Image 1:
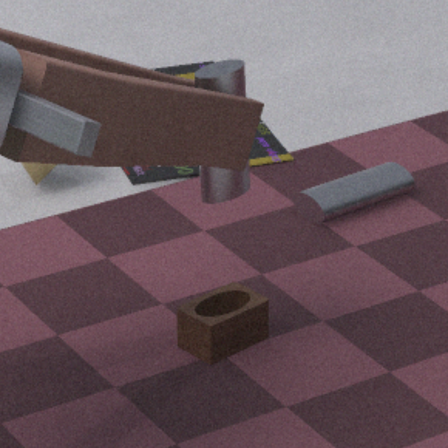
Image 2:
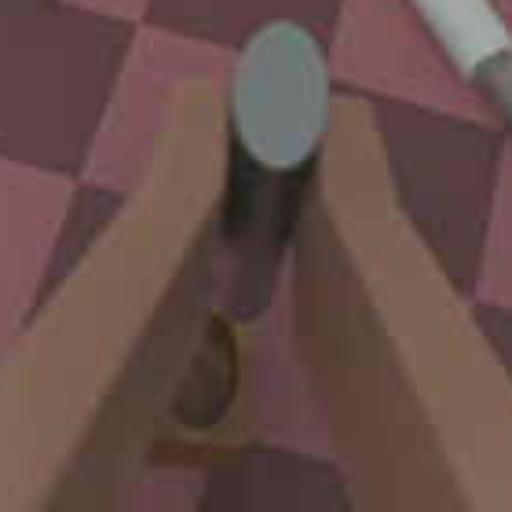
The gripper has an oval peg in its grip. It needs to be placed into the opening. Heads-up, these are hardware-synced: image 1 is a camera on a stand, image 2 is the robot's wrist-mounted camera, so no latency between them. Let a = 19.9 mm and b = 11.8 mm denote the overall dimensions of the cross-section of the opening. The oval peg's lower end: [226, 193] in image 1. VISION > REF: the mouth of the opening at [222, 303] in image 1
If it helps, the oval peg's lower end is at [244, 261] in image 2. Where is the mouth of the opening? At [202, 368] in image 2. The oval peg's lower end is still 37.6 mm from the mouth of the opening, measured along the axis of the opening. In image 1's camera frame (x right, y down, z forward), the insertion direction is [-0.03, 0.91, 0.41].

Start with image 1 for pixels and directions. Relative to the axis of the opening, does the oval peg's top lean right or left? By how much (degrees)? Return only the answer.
2 deg left

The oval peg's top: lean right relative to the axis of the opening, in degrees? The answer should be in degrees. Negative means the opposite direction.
-2

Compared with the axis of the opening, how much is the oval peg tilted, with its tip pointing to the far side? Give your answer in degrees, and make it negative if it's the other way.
-1

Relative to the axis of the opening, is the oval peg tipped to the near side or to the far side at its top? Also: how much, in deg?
1 deg to the far side

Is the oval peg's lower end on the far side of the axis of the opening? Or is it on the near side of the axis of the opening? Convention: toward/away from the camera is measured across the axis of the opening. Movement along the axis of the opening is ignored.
Near side

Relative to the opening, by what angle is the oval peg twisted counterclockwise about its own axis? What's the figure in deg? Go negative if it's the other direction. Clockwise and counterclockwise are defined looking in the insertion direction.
0
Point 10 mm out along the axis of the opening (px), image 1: [222, 274]
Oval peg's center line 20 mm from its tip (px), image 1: [222, 131]
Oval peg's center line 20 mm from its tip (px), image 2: [261, 186]
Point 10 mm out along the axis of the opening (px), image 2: [209, 343]
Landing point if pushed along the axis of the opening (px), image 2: [212, 368]
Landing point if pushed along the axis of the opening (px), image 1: [226, 304]
